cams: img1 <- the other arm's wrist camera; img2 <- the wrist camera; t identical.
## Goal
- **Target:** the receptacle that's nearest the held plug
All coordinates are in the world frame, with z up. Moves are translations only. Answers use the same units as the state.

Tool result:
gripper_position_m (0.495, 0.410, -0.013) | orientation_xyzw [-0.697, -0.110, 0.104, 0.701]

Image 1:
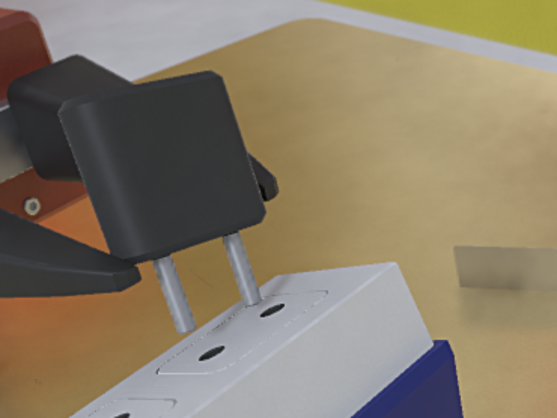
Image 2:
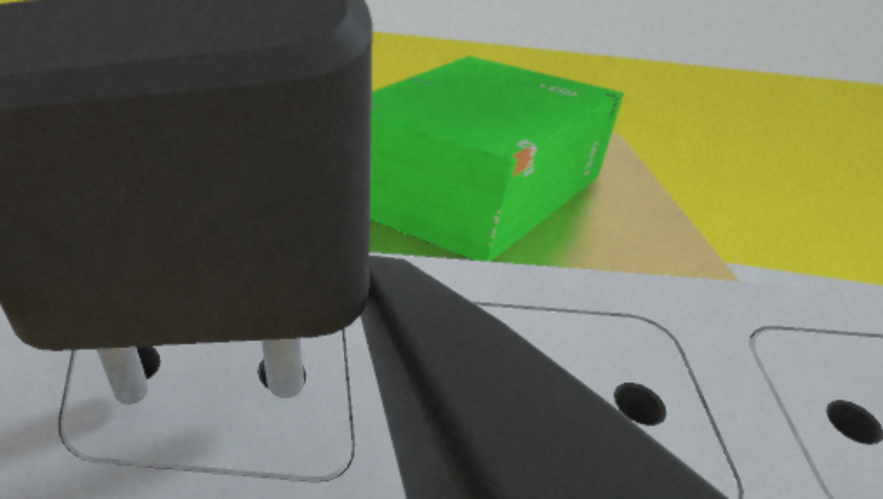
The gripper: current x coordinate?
0.495
